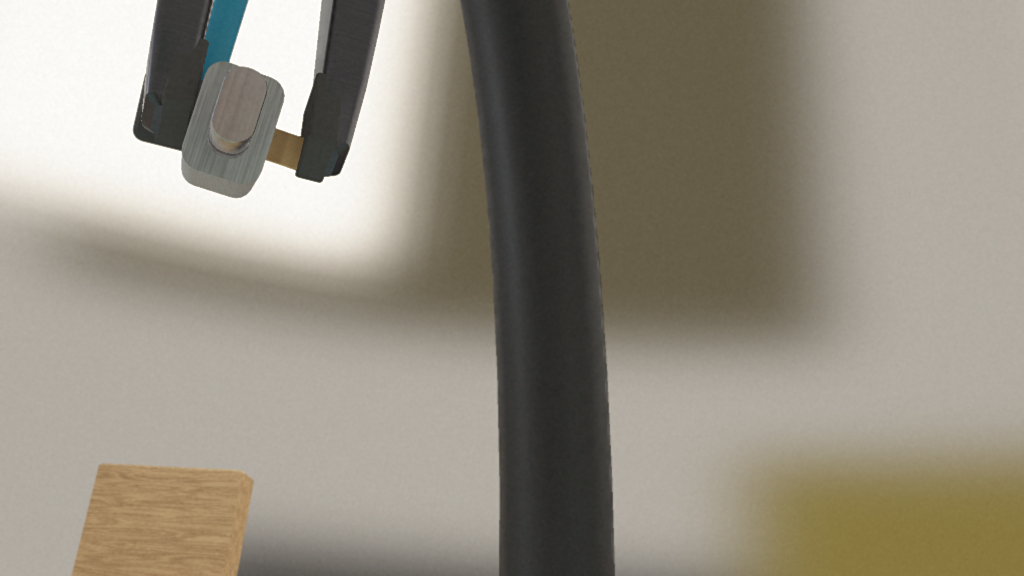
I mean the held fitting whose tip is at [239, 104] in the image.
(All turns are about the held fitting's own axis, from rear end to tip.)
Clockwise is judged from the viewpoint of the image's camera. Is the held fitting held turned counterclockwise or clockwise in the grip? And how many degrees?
Clockwise, 5°
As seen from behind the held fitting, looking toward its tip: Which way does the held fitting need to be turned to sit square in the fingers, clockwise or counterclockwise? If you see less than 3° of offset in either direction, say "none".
Clockwise
